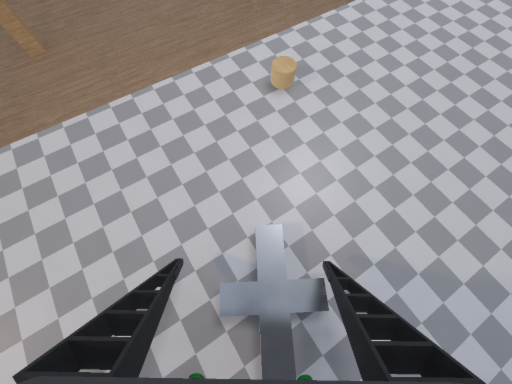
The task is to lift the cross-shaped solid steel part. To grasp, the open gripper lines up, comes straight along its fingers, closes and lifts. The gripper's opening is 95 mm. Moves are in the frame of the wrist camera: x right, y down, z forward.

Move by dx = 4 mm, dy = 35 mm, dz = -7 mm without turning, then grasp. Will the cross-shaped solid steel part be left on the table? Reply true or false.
false

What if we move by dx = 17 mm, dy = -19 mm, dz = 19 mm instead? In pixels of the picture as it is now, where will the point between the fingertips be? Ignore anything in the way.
(275, 229)

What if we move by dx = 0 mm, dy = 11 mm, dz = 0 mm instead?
(253, 278)
